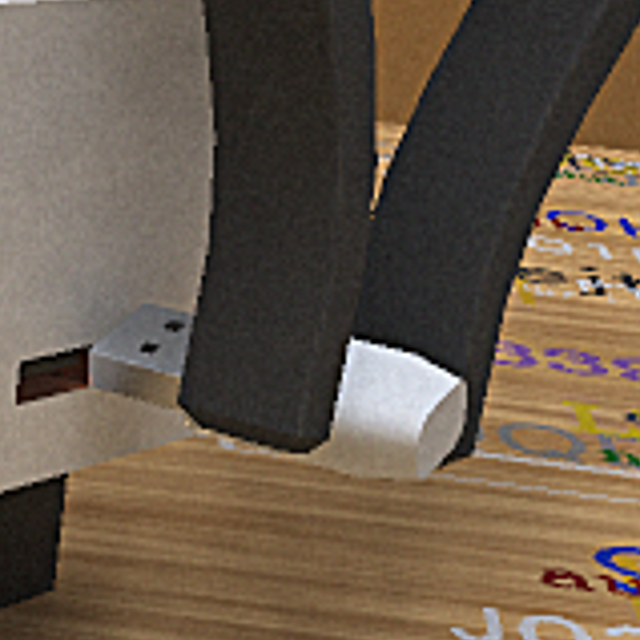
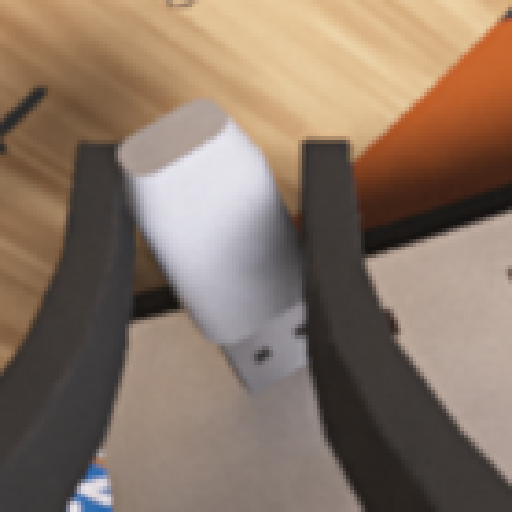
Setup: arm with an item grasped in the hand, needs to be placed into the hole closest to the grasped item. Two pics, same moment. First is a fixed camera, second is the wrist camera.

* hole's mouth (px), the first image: [54, 374]
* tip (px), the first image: [116, 343]
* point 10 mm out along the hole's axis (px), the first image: [127, 400]
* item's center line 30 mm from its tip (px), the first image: [369, 410]
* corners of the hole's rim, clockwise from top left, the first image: [19, 361], [93, 344], [88, 387], [14, 405]
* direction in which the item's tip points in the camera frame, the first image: [-0.82, -0.26, 0.52]
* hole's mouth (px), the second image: [347, 335]
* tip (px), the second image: [287, 360]
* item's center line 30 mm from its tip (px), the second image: [199, 190]
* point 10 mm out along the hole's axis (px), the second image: [335, 280]
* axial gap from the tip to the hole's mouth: 1.8 mm
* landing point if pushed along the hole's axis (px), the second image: [290, 369]
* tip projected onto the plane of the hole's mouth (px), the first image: [103, 339]
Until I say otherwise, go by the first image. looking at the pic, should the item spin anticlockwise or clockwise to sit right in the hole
clockwise
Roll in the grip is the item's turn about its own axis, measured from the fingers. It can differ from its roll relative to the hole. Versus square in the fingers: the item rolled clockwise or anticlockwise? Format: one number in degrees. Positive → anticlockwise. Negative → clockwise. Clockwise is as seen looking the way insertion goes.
29
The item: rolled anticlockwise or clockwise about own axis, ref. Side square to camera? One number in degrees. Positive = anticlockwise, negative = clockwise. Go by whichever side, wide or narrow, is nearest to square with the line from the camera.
34
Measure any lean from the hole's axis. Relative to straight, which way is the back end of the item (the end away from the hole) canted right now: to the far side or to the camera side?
Far side
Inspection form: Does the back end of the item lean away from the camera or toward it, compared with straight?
The back end leans 8° away from the camera.
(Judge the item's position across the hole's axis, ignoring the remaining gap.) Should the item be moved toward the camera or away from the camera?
toward the camera
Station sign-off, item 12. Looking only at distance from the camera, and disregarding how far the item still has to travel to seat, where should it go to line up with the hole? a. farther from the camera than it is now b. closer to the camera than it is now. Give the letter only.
b
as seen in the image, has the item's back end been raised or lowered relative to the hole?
it's been raised.
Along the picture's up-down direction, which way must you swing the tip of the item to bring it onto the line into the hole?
Upward
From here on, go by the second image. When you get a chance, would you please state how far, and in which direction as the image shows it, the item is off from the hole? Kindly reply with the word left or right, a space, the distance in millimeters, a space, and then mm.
left 7.5 mm
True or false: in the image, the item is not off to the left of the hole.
False
